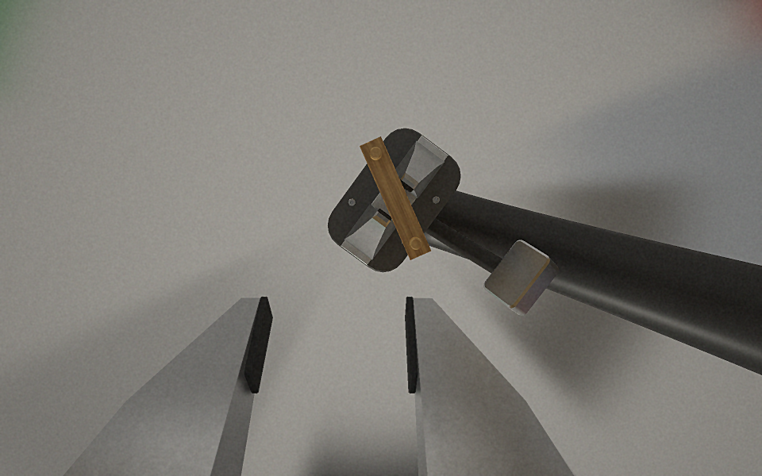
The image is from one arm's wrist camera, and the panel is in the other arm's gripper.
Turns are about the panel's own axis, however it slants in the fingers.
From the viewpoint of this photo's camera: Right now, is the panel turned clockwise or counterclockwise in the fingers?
clockwise
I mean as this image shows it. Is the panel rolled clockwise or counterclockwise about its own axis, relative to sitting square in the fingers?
clockwise
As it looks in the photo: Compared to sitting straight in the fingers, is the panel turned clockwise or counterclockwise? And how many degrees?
clockwise, 30°
